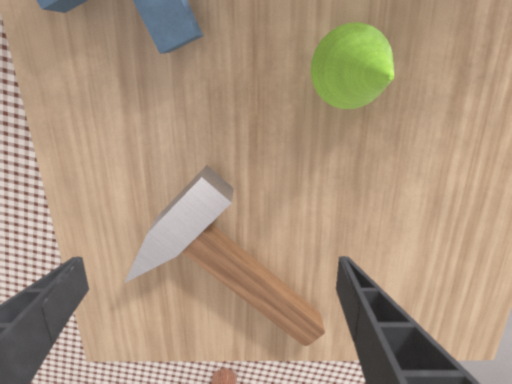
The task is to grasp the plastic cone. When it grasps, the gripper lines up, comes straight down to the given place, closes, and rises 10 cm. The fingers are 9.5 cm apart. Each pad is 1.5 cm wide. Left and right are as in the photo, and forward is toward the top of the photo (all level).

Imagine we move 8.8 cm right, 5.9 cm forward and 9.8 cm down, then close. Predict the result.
It's held firmly, and lifts cleanly.
